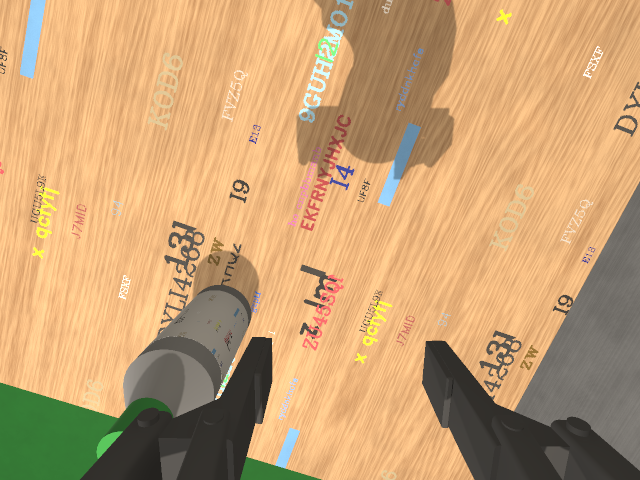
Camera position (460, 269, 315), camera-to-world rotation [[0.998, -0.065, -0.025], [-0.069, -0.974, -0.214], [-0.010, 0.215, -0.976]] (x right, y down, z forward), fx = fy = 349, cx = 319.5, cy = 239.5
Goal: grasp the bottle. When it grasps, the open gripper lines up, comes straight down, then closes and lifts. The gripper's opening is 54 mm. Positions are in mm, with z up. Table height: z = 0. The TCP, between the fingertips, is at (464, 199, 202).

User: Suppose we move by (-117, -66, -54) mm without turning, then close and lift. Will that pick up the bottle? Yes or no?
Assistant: Yes
